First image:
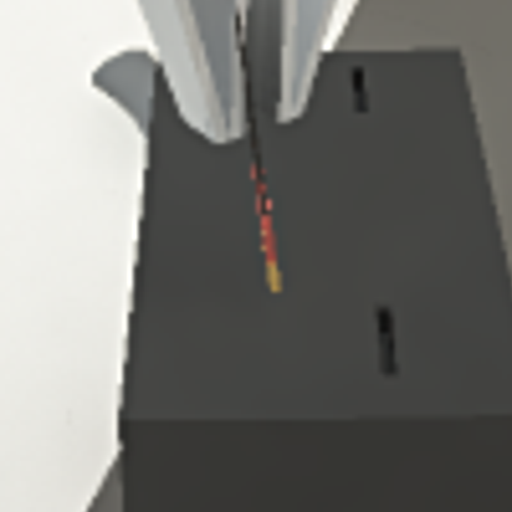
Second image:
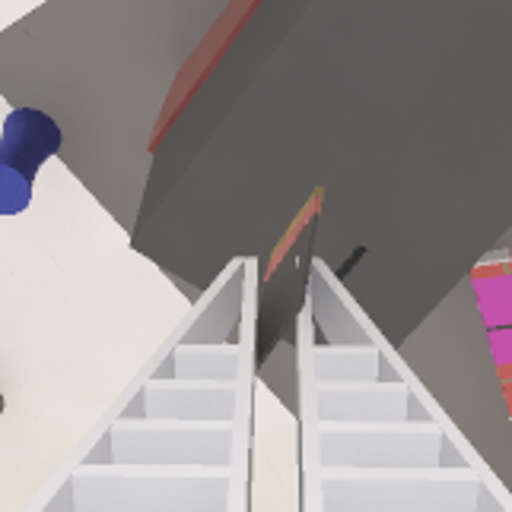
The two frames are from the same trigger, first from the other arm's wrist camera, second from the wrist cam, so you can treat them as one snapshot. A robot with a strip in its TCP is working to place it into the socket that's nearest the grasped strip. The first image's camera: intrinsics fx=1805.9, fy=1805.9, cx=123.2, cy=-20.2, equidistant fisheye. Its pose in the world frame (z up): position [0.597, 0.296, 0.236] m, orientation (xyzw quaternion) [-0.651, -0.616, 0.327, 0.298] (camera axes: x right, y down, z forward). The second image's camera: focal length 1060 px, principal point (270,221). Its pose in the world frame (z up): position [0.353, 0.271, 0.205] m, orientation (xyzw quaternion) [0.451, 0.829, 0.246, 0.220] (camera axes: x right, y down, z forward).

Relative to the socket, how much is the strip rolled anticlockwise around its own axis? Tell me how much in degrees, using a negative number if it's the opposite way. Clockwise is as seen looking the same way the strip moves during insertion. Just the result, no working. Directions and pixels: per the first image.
4

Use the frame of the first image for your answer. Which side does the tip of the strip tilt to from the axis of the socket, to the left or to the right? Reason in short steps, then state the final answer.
Tip at (271,260)
20 mm back along its center line: (251,117)
If it were straight, that would be at (270,116)
The difference has a component of 18.8 px to the left
At about 8.62 px/mm, that's 18.8 / 8.62 = 2.2 mm
Its rear end leans asin(2.2 / 20) = 6° that way, so its tip points to the right
So: Right

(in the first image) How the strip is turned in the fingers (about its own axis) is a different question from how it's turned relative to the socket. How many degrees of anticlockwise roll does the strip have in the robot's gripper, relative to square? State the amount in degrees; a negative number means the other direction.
-31

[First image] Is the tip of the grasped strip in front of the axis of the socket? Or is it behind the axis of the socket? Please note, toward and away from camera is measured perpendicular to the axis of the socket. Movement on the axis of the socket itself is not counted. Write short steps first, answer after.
The first image: tip at (271,260), socket at (386,340)
The second image: tip at (297,221), socket at (337,278)
Let g be the gap along the axis, d the offset away from the first image's camera, and s the offset to the right in the first image
s ≈ -14.1 mm
In the first image it looks 9.2 mm out along the axis: 0.81 g + 0.58 d + 0.02 s = 9.2
In the second image it looks -9.4 mm out along the axis: 0.5 g - 0.62 d + 0.6 s = -9.4
Solving: g = 6.7 mm, d = 6.9 mm
So: Behind
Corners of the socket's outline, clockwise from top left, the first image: (376,307), (389,306), (397,375), (383,375)
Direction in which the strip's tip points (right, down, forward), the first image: [0.15, 0.90, 0.41]
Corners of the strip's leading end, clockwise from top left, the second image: (317,185), (323,189), (277,256), (271,252)
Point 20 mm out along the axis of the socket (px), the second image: (343,346)
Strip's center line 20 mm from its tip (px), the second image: (285,279)
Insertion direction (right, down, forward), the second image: [0.01, -0.45, 0.89]
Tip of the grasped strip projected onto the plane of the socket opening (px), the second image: (296,202)
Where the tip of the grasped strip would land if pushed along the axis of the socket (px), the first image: (271,306)

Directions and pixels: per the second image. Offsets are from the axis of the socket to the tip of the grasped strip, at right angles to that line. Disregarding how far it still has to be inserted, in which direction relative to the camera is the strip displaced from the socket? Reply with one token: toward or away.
toward

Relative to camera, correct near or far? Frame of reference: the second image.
Far
